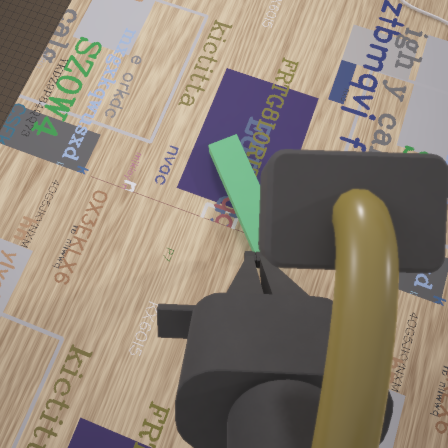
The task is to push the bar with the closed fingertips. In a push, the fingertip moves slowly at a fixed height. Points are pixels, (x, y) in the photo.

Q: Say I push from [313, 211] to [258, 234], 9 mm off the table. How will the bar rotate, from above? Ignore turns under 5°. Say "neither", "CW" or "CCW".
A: CW
